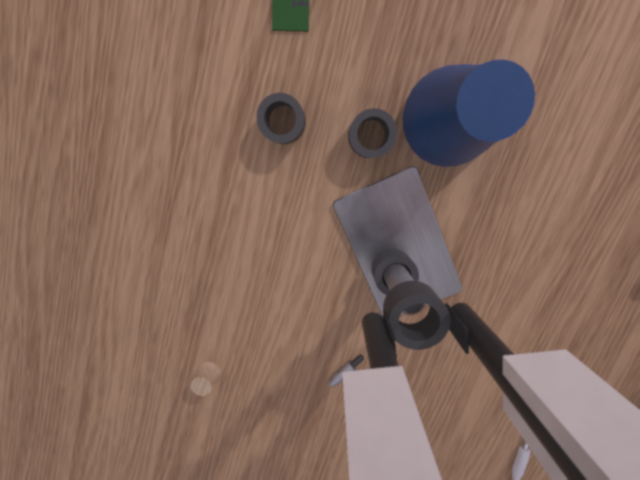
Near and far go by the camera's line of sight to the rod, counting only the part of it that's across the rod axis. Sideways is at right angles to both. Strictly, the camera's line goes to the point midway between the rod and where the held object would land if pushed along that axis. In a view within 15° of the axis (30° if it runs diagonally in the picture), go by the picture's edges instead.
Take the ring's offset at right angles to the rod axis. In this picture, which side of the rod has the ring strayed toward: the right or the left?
It has strayed toward the left.
